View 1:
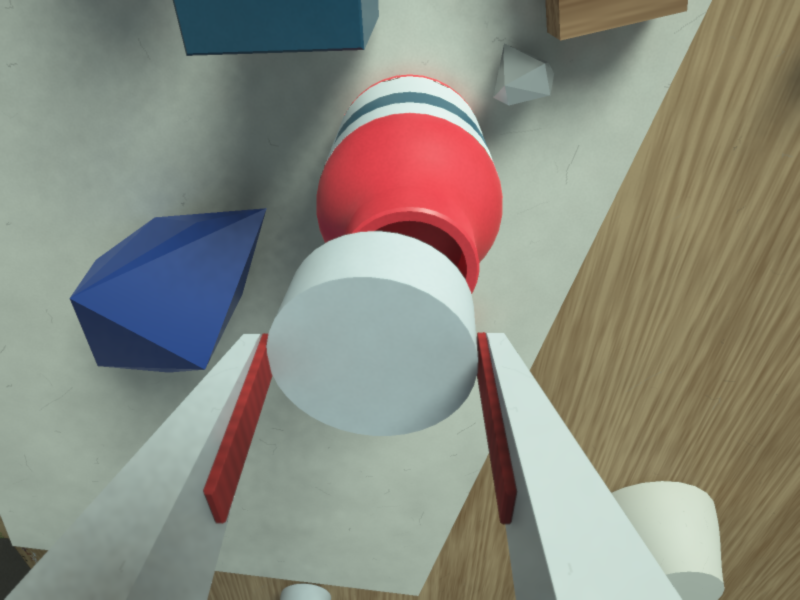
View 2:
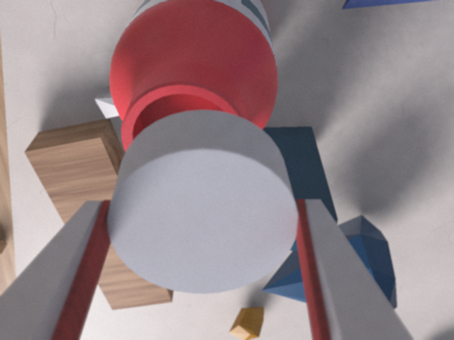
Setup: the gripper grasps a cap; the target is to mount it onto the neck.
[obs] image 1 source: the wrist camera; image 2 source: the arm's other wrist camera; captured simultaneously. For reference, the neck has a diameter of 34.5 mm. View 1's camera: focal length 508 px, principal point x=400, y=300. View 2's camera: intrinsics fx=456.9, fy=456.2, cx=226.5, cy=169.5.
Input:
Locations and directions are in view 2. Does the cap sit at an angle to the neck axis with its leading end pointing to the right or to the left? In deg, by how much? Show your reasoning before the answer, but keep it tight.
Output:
Leading end at x=203, y=183
10 mm back along its center line: x=203, y=210
If it were straight, that would be at x=201, y=210
The difference has a component of 2.6 px to the right
At about 4.5 px/mm, that's 2.6 / 4.5 = 0.6 mm
Its tail end leans asin(0.6 / 10) = 3° that way, so its leading end points to the left
So: 3 degrees left

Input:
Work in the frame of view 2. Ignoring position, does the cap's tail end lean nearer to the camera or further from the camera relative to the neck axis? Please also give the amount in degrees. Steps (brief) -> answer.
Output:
Leading end at x=203, y=183
10 mm back along its center line: x=203, y=210
If it were straight, that would be at x=201, y=210
The difference has a component of 0.6 px nearer to the camera
At about 3.46 px/mm, that's 0.6 / 3.46 = 0.2 mm
Its tail end leans asin(0.2 / 10) = 1° that way, so its leading end points further from the camera
So: 1 degree nearer
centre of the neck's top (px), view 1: x=409, y=273
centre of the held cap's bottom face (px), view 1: x=380, y=313
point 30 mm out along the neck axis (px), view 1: x=409, y=353
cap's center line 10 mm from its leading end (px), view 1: x=375, y=343
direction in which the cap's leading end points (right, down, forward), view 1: [0.07, -0.57, 0.81]
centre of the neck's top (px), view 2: x=184, y=141
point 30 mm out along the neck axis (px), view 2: x=172, y=212
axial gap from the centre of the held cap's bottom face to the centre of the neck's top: 18.1 mm
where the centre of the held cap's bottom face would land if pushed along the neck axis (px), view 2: x=207, y=144
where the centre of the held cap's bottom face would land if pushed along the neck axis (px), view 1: x=384, y=269

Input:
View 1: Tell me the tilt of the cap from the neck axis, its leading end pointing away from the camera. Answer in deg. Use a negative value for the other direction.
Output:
-1
